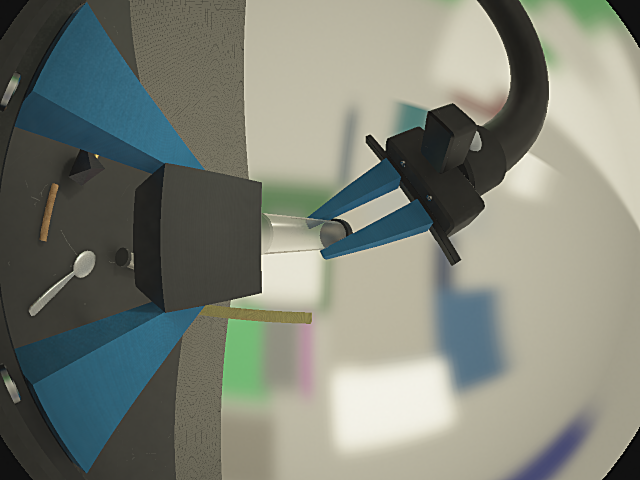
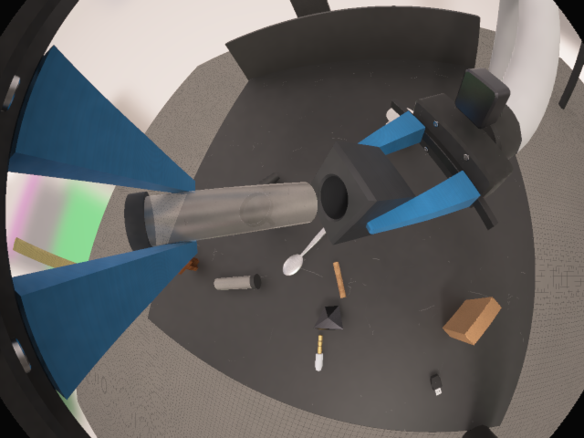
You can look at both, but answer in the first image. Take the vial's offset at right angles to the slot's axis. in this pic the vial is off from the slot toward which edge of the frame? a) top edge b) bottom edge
a
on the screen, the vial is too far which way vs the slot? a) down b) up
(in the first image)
b
